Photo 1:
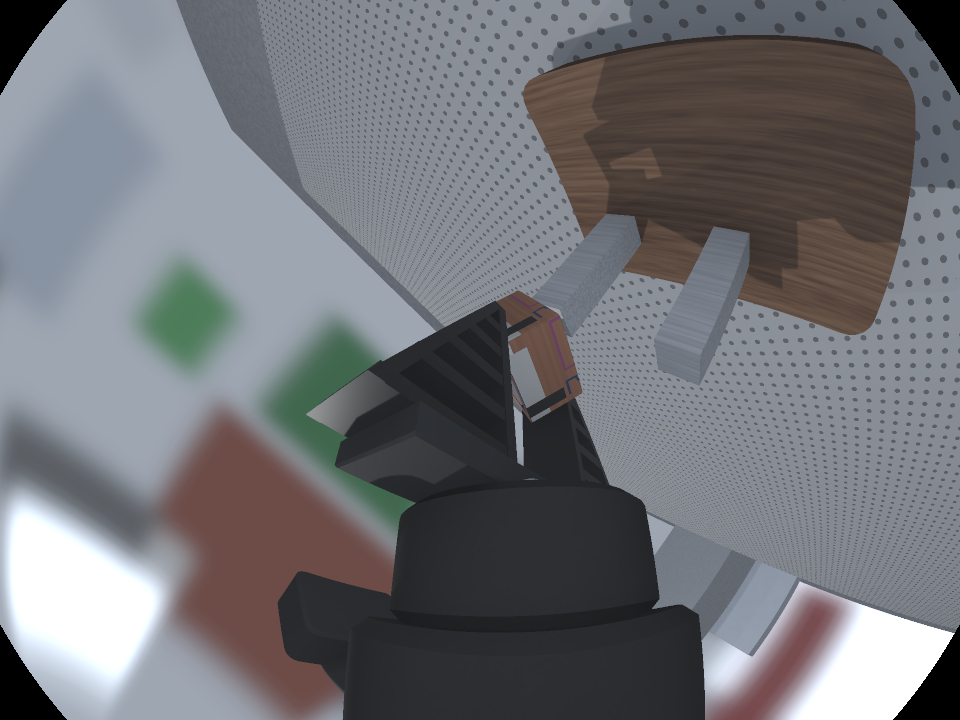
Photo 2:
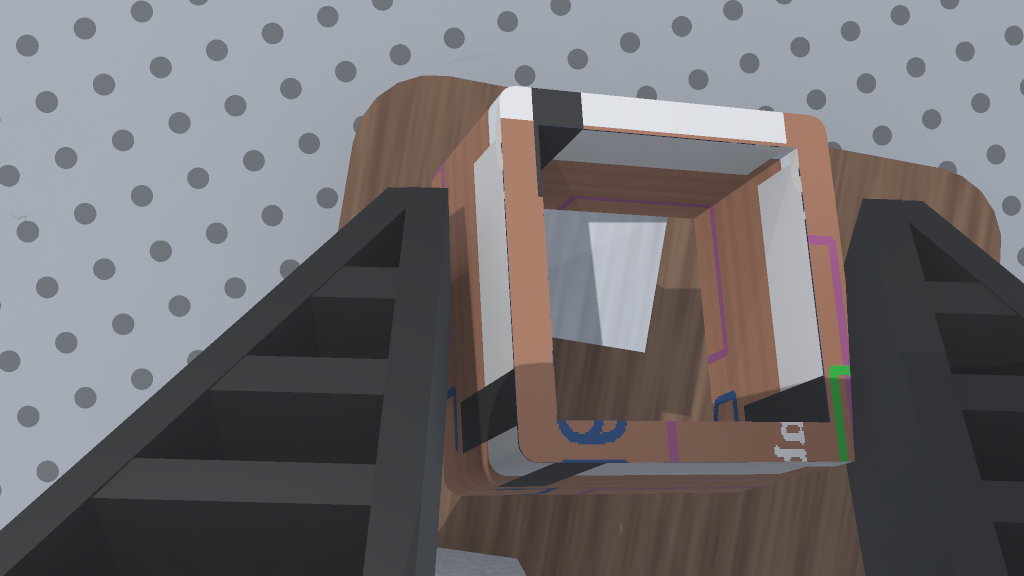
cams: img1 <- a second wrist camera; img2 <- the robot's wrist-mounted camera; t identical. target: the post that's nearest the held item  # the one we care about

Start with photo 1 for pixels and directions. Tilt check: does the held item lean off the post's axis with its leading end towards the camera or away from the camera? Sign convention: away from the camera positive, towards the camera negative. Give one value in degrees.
-6
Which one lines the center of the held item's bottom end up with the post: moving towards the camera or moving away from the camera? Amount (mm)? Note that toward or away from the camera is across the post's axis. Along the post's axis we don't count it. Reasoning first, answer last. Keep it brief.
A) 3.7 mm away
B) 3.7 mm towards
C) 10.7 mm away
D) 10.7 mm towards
Leading end at (550, 339), post at (550, 319)
Gap along the axis ≈ 7.6 mm
Pushed straight on, it lands at (562, 323)
Its miss has a component of 4.6 px towards the camera
Scale that way ≈ 1.26 px/mm
Offset = 4.6 / 1.26 = 3.7 mm
So: A
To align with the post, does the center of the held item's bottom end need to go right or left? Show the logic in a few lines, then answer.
Leading end at (550, 339), post at (550, 319)
Gap along the axis ≈ 7.6 mm
Pushed straight on, it lands at (562, 323)
Its miss has a component of 12.2 px right
Scale that way ≈ 2.91 px/mm
Offset = 12.2 / 2.91 = 4.2 mm
So: left
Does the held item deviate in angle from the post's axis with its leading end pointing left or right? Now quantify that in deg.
right, 21°
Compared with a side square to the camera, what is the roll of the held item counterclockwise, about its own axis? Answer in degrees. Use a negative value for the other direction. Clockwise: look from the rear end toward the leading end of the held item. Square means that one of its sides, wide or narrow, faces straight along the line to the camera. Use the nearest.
-32
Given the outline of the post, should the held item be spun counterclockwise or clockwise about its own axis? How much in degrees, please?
clockwise, 9°
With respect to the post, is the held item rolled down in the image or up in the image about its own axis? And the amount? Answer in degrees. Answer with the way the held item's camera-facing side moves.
up, 9°
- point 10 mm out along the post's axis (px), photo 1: (533, 339)
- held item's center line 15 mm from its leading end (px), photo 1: (510, 360)
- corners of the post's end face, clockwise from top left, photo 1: (529, 301), (559, 309), (571, 337), (543, 327)
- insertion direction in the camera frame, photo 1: [0.64, -0.73, 0.21]
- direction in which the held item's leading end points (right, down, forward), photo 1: [0.88, -0.47, 0.07]
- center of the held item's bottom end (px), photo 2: (591, 332)
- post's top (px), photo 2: (588, 272)
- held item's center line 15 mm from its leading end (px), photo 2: (663, 288)
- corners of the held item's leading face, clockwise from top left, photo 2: (430, 169), (719, 190), (750, 492), (443, 496)
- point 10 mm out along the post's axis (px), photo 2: (608, 273)
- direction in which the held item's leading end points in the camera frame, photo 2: [-0.34, 0.27, 0.90]
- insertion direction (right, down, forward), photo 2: [-0.12, -0.02, 0.99]
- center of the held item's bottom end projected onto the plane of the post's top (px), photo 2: (577, 327)
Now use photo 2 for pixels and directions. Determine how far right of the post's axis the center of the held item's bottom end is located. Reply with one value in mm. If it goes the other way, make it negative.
-1.1
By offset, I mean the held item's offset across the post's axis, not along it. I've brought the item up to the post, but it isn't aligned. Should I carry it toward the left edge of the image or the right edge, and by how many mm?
The right edge, 1.1 mm
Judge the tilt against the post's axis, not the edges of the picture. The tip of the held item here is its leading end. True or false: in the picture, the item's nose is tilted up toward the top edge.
False
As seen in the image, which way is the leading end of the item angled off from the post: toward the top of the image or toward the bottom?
bottom
